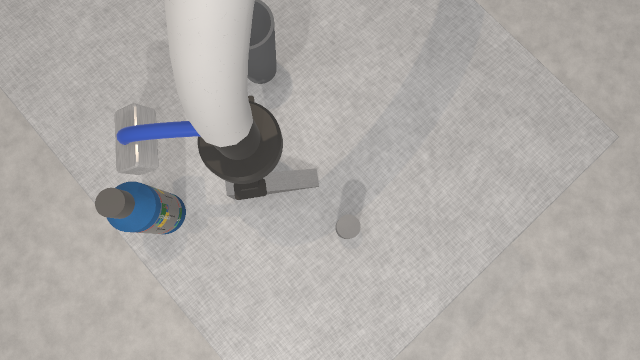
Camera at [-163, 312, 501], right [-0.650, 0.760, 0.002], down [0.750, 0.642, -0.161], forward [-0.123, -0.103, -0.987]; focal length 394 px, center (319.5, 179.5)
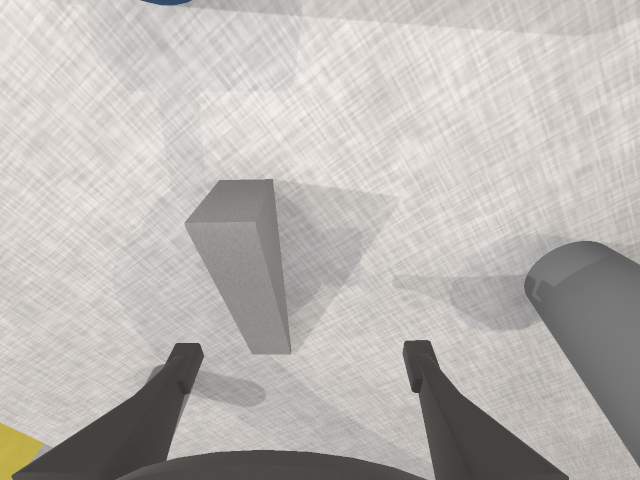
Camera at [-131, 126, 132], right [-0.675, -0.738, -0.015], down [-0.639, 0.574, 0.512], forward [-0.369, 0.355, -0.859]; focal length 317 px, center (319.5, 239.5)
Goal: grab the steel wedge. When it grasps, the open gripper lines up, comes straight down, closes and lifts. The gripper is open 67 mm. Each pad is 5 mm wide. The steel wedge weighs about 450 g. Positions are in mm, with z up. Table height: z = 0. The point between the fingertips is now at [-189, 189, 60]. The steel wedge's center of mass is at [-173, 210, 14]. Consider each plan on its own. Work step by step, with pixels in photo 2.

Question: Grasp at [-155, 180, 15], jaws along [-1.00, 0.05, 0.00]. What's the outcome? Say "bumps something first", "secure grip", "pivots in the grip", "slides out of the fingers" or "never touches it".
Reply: Open fingertips: [201, 142] and [317, 259]
Their height above the table: 15 mm
Way in: clear.
The fingers overlap it by 25 mm from their tips.
They meet a corner or a slope.
That's too steep for friction to hold.
Answer: slides out of the fingers

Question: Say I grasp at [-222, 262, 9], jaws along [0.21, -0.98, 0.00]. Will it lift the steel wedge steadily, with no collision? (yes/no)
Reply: Open fingertips: [232, 391] and [288, 330]
Their height above the table: 9 mm
Way in: a finger hits the steel wedge at [284, 332].
Answer: no

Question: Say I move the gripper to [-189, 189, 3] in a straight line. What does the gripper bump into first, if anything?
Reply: Path of the gripper's tip: [301, 348] to [309, 254]
Height above the table: 60 mm to 3 mm
After 31 mm, a finger hits the steel wedge at [223, 283].
Answer: The steel wedge

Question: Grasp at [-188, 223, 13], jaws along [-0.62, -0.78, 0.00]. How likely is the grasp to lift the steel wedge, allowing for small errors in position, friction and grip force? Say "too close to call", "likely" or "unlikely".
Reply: Open fingertips: [192, 304] and [324, 299]
Their height above the table: 13 mm
Way in: clear.
The fingers overlap it by 8 mm from their tips.
Width at the pads: 23 mm
Once gripped, the pads press on it head-on.
Weight: about 450 g
Center of mass: [252, 270], 20 mm horizontally from the middle of where it's gripped
The pads can hold that.
Answer: likely

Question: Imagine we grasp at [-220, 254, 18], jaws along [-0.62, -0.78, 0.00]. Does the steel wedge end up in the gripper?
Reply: Open fingertips: [203, 370] and [322, 366]
Their height above the table: 18 mm
Way in: clear.
Between the pads: nothing. They close 12 mm short of it.
Answer: No

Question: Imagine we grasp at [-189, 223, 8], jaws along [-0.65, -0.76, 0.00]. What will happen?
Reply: Open fingertips: [196, 297] and [326, 295]
Their height above the table: 8 mm
Way in: clear.
The fingers overlap it by 13 mm from their tips.
Width at the pads: 23 mm
Once gripped, the pads press on it head-on.
Weight: about 450 g
Center of mass: [252, 270], 20 mm horizontally from the middle of where it's gripped
The pads can hold that.
Answer: It's held firmly, and lifts cleanly.
